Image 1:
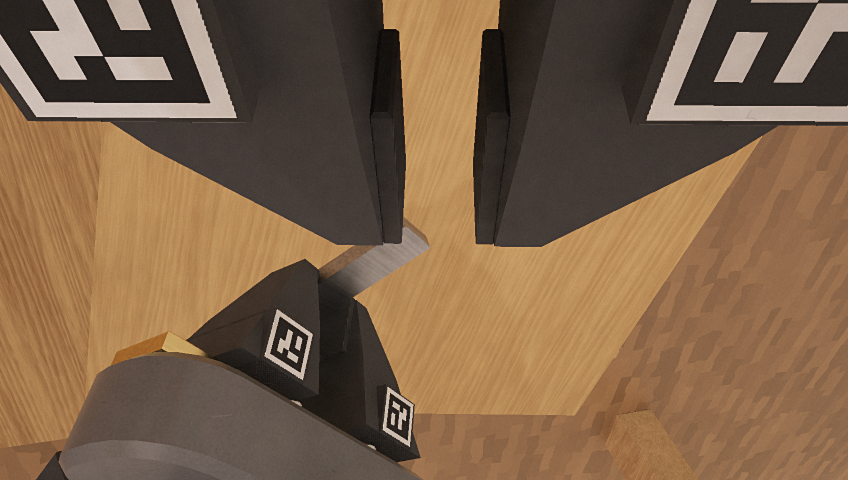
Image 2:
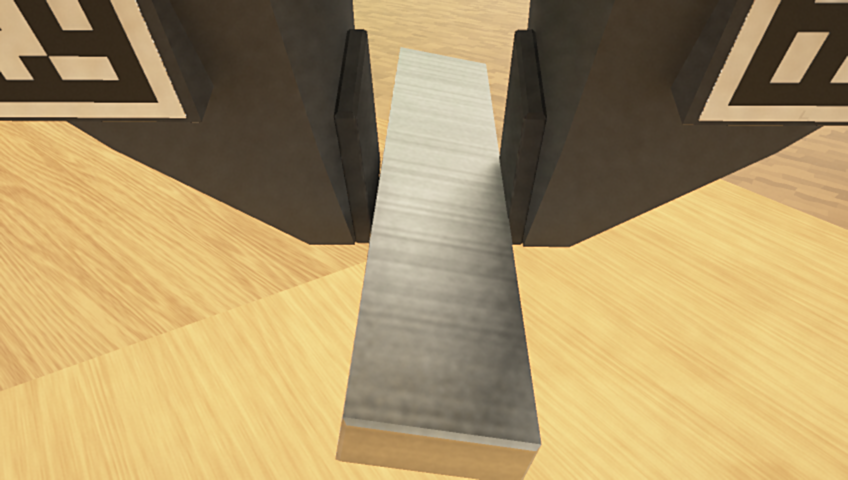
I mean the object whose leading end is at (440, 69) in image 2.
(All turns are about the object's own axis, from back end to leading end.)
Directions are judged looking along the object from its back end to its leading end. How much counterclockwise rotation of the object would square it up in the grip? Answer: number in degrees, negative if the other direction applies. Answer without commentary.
+11

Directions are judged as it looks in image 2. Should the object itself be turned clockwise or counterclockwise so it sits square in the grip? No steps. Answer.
counterclockwise
